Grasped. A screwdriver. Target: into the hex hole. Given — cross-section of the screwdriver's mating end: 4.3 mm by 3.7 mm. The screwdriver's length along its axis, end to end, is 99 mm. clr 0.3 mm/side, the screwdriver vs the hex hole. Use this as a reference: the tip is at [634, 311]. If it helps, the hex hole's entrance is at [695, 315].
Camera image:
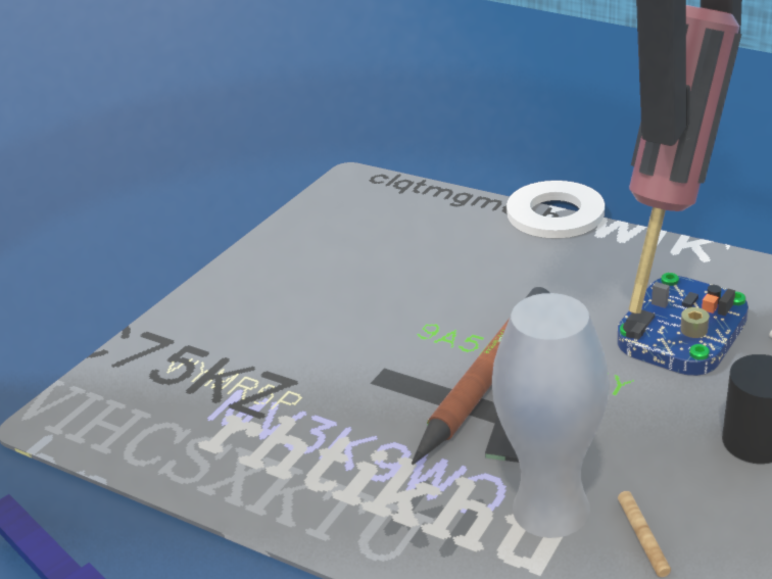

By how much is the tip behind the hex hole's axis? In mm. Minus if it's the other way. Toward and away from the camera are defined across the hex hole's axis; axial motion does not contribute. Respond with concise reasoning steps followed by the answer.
Tip at [634, 311], hex hole at [695, 315]
Gap along the axis ≈ 8.4 mm
Pushed straight in, it lands at [633, 331]
Its miss has a component of 21.1 px toward the viewer
Scale that way ≈ 1.77 px/mm
Offset = 21.1 / 1.77 = 11.9 mm
Answer: -11.9

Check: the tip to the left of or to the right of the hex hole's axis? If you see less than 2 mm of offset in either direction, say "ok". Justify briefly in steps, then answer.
Tip at [634, 311], hex hole at [695, 315]
Gap along the axis ≈ 8.4 mm
Pushed straight in, it lands at [633, 331]
Its miss has a component of 60.6 px to the left
Scale that way ≈ 3.0 px/mm
Offset = 60.6 / 3.0 = 20.2 mm
Answer: left

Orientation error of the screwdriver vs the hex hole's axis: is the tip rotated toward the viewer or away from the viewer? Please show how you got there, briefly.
If it were straight, the screwdriver would be seen about 54° from end-on
It's seen about 72° from end-on
Its tail end leans 72 - 54 = 18° away from the viewer, so its tip points toward the viewer
Answer: toward

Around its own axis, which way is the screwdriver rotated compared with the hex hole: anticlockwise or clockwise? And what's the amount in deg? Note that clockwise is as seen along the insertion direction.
Hard to tell from this view: probably between 15° clockwise and 17° anticlockwise. I'd look again from closer, or from another side.

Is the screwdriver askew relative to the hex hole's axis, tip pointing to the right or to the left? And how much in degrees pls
9° left

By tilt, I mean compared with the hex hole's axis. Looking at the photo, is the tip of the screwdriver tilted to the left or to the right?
To the left.

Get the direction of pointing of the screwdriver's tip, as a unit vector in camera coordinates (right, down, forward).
[-0.18, 0.94, 0.29]

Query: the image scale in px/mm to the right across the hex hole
3.0

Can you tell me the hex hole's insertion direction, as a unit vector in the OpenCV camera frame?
[0.03, 0.83, 0.55]
